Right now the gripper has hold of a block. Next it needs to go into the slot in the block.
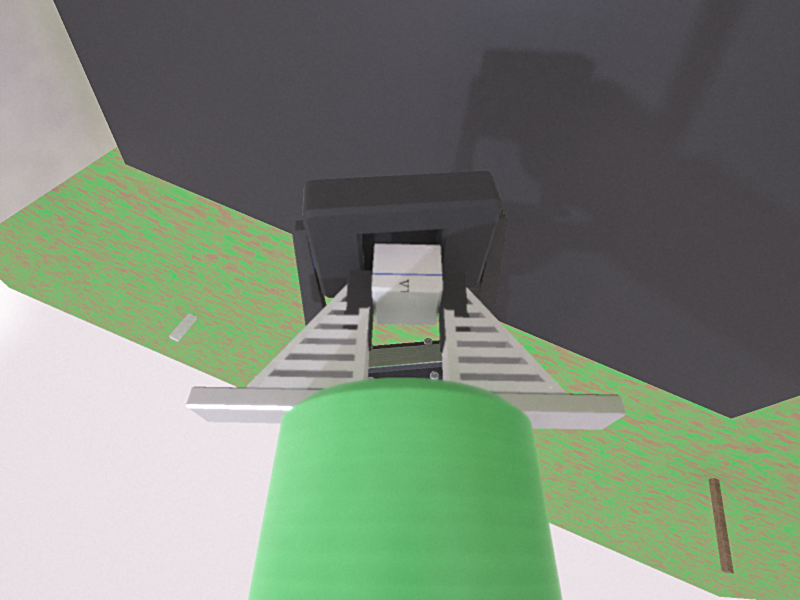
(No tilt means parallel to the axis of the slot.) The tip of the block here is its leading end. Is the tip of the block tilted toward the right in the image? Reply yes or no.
yes

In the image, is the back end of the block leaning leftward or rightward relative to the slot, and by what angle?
Leftward, 6°

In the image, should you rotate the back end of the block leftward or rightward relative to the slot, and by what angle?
Rightward, 6°

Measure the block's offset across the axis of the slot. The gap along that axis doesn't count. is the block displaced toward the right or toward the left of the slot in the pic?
toward the right

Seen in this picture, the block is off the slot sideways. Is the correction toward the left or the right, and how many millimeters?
Toward the left, 1.6 mm

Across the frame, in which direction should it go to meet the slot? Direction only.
left
